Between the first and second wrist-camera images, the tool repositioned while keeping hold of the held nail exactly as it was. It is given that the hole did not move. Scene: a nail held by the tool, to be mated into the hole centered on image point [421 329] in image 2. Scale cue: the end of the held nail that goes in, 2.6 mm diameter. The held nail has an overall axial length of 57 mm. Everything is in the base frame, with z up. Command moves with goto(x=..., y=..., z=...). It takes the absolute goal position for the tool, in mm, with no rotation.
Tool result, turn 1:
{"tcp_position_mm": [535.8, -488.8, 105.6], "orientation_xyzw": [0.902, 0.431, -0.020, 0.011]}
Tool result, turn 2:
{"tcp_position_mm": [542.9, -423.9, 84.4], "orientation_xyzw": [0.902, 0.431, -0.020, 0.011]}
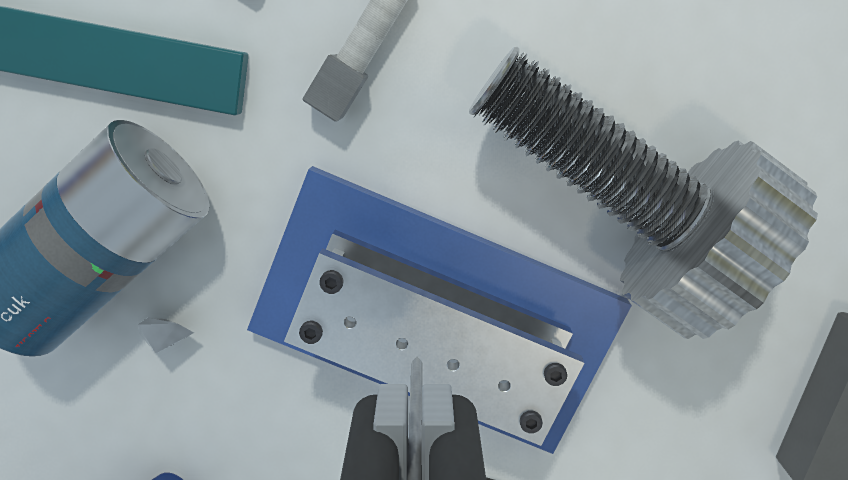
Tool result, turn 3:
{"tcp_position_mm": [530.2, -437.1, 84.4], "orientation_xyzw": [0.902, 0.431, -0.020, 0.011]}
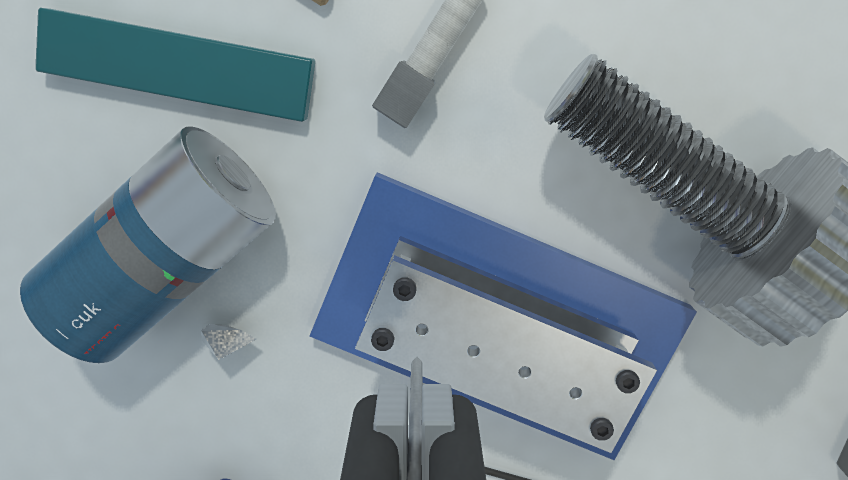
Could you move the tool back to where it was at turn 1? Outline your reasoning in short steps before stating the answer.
Now at [530.2, -437.1, 84.4]
Move by [5.6, -51.7, 21.2]
x: 530.2 + 5.6 = 535.8
y: -437.1 - 51.7 = -488.8
z: 84.4 + 21.2 = 105.6
Answer: goto(x=535.8, y=-488.8, z=105.6)

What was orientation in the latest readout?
[0.902, 0.431, -0.020, 0.011]

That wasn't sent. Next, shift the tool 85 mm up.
goto(x=530.2, y=-437.1, z=169.4)
